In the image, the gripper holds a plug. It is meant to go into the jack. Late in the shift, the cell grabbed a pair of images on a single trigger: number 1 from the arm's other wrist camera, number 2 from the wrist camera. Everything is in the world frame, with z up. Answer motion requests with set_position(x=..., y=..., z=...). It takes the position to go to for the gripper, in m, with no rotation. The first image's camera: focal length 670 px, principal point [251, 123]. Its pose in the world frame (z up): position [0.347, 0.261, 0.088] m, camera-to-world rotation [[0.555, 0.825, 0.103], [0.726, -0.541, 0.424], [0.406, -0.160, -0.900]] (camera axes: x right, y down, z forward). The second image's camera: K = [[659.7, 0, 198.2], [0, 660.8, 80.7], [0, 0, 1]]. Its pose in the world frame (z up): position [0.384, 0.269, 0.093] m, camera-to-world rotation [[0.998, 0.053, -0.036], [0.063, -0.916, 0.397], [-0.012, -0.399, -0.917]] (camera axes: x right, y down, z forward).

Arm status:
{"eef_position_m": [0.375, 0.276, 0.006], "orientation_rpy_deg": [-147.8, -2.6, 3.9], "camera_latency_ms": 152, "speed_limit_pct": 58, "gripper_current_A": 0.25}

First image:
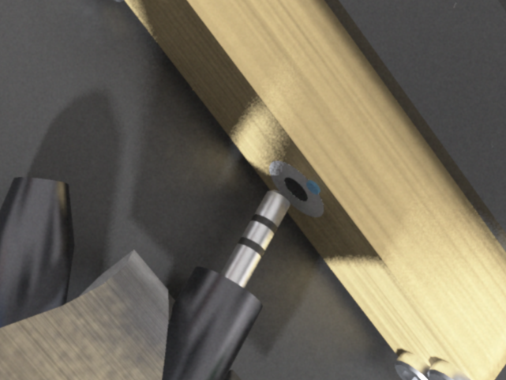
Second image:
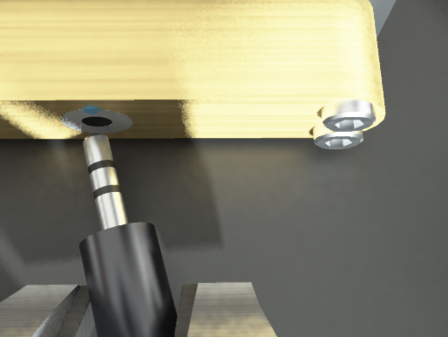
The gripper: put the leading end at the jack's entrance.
set_position(x=0.375, y=0.278, z=0.007)
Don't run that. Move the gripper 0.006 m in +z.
set_position(x=0.375, y=0.276, z=0.012)
